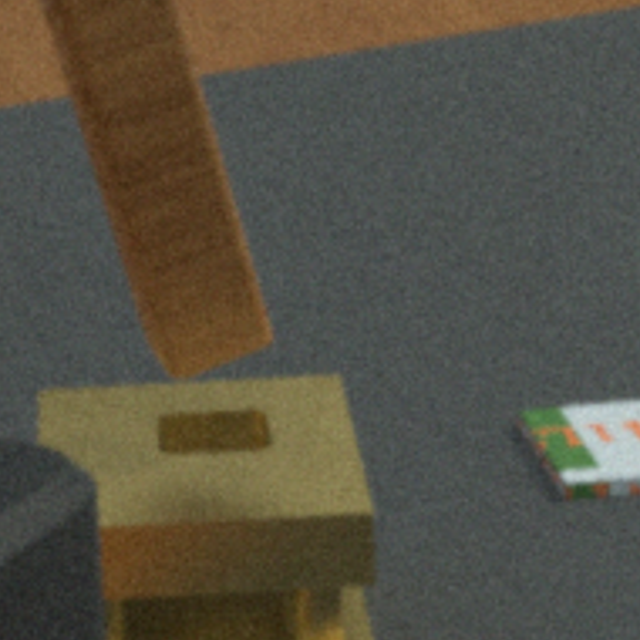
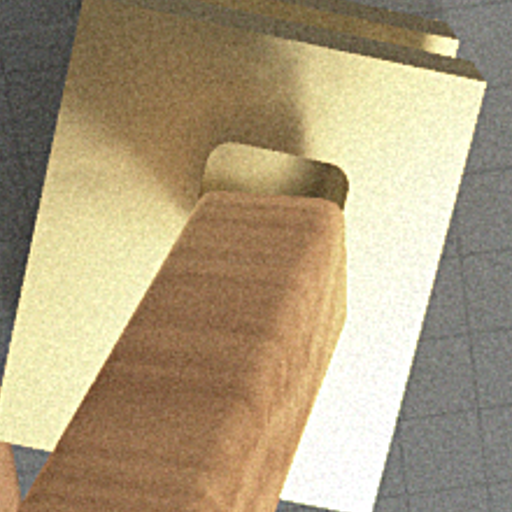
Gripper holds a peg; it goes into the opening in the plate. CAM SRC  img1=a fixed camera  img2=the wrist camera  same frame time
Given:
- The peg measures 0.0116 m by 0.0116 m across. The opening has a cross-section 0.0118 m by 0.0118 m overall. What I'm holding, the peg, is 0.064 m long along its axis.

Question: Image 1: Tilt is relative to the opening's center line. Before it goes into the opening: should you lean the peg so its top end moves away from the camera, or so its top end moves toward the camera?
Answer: away

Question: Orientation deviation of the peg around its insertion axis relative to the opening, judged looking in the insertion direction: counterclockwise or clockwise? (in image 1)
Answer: counterclockwise

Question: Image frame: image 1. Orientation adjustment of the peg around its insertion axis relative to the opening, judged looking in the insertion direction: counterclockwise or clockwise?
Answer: clockwise

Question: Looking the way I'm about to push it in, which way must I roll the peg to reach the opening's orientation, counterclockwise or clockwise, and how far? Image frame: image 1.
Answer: Clockwise, 14°.

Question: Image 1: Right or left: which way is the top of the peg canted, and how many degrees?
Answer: Left, 12 degrees
